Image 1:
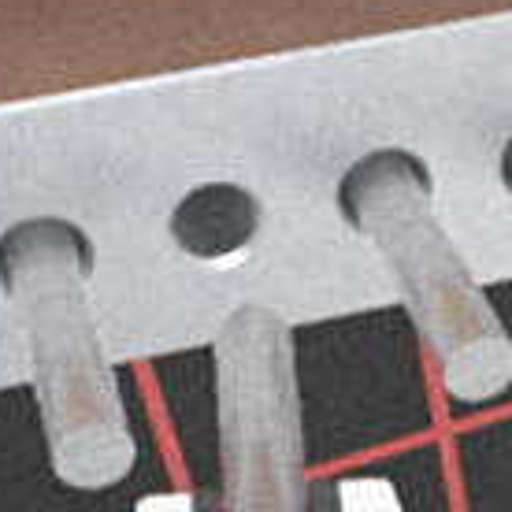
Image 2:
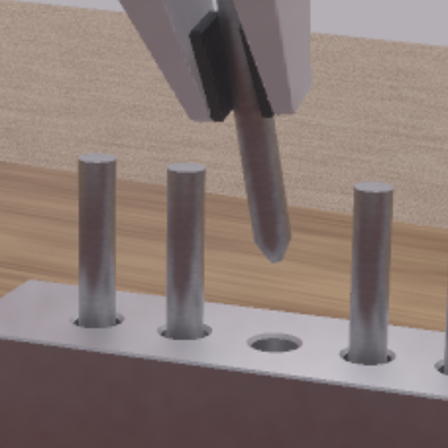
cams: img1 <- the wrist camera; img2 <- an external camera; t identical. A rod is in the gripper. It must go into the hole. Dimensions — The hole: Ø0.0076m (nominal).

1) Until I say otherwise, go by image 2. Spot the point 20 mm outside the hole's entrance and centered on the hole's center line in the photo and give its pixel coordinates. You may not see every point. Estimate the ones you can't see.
(277, 221)
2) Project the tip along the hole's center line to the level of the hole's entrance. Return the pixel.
(274, 342)
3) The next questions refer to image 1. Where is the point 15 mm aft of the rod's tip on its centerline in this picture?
(260, 427)
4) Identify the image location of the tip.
(251, 312)
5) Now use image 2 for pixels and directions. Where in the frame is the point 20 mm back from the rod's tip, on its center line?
(257, 137)
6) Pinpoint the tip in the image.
(276, 261)
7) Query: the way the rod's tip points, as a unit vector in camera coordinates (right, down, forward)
[0.14, 0.98, 0.16]
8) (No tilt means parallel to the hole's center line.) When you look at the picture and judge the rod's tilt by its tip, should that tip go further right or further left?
The tip should go further left.
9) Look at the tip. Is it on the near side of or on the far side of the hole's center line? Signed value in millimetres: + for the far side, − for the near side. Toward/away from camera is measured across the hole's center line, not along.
0.0
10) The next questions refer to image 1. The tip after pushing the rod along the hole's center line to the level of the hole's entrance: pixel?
(216, 226)
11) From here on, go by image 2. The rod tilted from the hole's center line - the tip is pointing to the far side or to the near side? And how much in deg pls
Near side, 3°
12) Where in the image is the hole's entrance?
(274, 342)
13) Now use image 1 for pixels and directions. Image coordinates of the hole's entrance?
(216, 225)
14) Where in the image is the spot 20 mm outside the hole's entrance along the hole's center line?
(270, 357)
